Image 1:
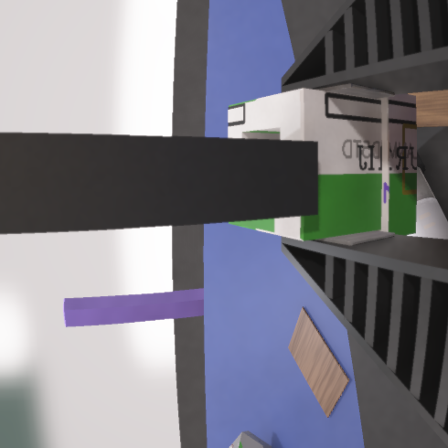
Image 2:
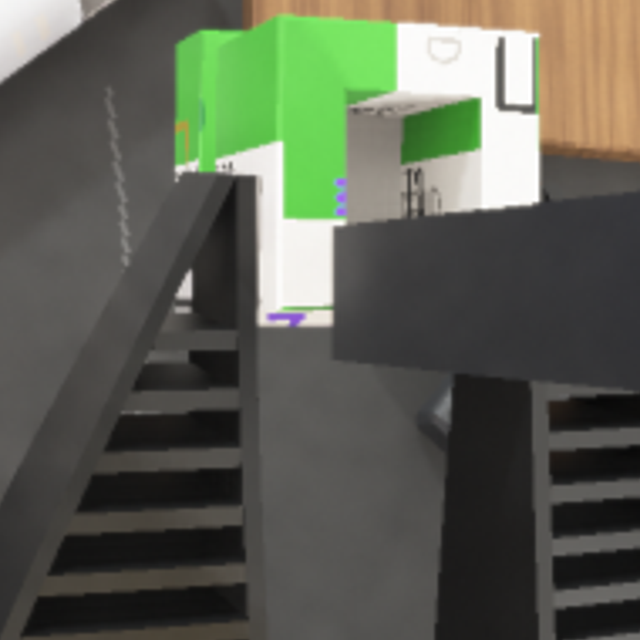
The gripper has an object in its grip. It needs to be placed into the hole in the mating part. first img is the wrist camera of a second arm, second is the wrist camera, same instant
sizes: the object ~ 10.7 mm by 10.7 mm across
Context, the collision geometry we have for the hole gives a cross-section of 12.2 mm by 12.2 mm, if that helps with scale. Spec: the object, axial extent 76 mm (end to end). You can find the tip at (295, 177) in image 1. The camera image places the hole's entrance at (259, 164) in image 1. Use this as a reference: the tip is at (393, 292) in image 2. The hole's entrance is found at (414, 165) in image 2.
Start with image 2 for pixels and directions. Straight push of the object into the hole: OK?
Not yet. Shift the object 10.1 mm toward the top of the picture and 3.0 mm further from the camera. Then guide it straight in.
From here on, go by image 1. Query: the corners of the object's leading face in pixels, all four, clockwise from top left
(275, 144), (318, 141), (318, 214), (275, 208)
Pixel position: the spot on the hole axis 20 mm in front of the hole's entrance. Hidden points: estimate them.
(149, 164)
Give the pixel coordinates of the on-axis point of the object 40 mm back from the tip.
(19, 181)
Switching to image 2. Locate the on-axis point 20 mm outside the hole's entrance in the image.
(523, 145)
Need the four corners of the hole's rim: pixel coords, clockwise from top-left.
(345, 88), (481, 95), (481, 240), (344, 239)
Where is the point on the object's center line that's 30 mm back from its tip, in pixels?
(567, 291)
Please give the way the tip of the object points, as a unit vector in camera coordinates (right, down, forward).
[-0.54, 0.02, 0.84]
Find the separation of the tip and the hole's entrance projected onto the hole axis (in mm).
0.1 mm
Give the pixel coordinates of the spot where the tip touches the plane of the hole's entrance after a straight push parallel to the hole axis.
(392, 292)
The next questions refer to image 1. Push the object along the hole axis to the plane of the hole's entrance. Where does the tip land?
(296, 177)
